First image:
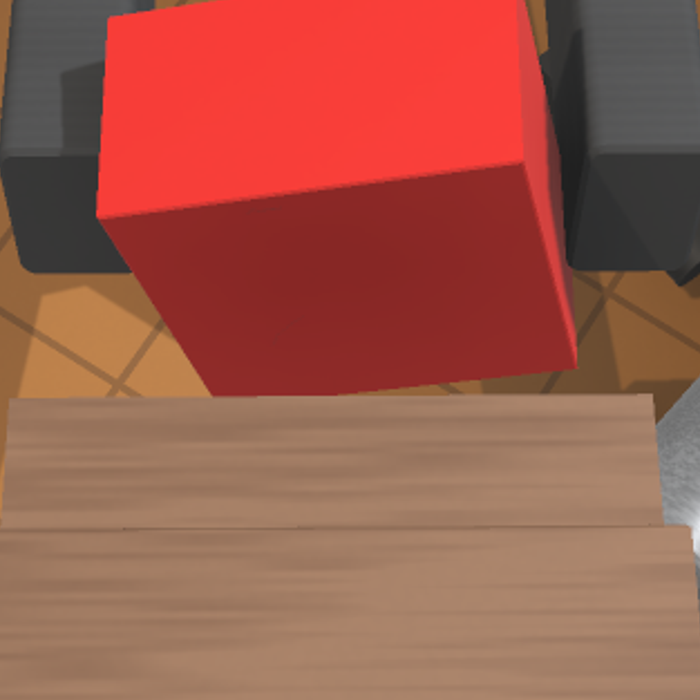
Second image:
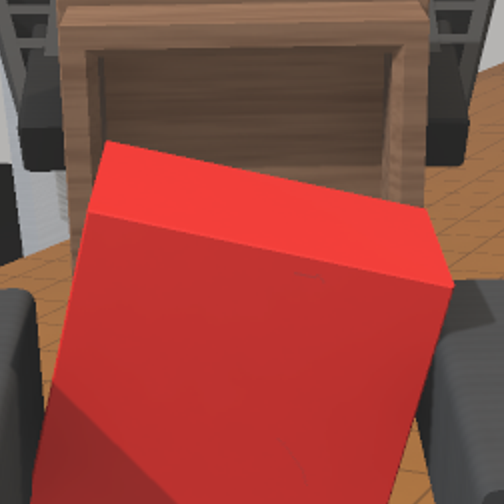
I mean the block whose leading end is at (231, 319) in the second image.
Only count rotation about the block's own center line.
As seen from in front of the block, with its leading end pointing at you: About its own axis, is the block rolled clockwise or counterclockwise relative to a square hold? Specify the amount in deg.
14 degrees counterclockwise

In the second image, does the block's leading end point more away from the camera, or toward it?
Away
